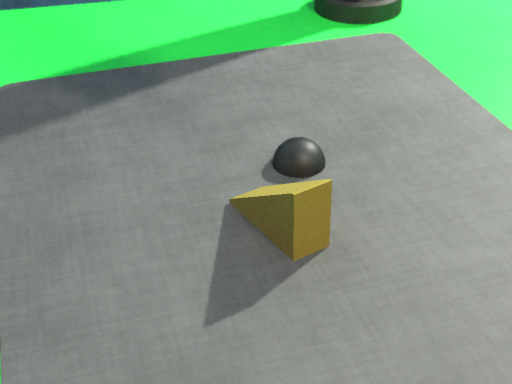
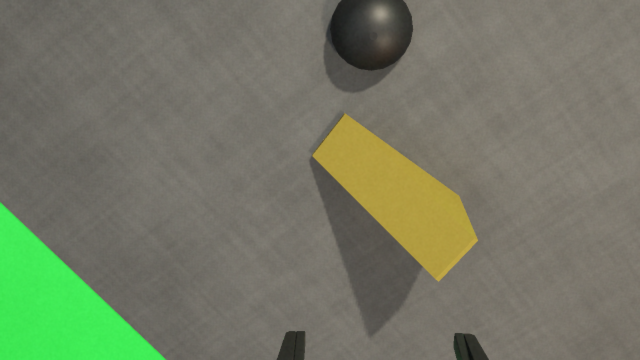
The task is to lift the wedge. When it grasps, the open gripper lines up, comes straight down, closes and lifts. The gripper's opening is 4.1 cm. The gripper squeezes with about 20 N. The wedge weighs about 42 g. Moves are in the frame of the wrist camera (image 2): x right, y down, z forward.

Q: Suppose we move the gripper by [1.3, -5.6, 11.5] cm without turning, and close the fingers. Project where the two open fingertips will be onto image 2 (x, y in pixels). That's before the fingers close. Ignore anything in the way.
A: [338, 154] and [427, 154]

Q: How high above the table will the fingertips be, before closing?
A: 1.4 cm

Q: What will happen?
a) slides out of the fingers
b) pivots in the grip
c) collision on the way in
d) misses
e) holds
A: a

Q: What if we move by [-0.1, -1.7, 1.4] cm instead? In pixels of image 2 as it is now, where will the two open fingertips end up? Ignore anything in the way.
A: [301, 269] and [439, 271]

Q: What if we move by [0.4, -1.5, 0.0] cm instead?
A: [320, 281] and [468, 283]

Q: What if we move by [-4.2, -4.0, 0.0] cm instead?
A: [155, 194] and [302, 195]

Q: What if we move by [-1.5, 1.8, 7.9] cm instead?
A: [272, 333] and [374, 335]

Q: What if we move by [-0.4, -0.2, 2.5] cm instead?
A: [295, 312] and [424, 313]

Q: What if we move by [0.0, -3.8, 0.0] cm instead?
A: [306, 200] and [454, 201]
